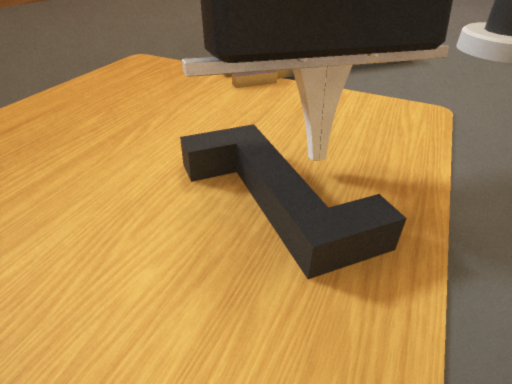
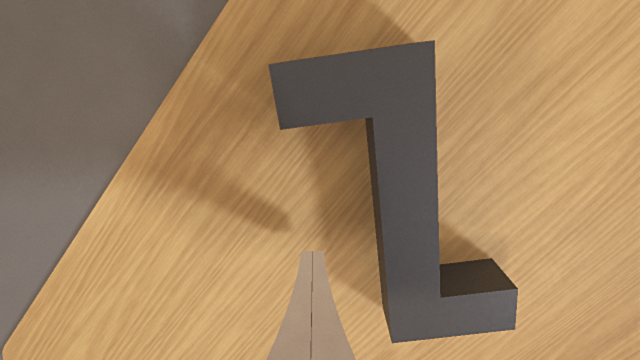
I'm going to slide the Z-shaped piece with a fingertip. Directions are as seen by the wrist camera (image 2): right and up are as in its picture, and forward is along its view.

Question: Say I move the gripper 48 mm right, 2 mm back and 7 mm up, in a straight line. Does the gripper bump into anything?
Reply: Yes
